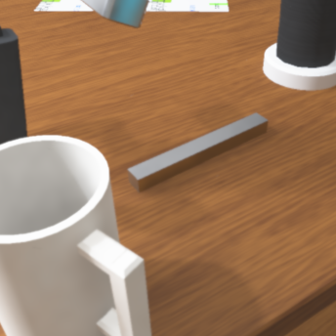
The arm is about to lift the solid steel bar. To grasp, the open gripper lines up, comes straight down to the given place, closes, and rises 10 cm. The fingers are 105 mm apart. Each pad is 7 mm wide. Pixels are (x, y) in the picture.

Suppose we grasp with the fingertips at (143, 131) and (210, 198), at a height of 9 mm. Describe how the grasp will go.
It's held firmly, and lifts cleanly.
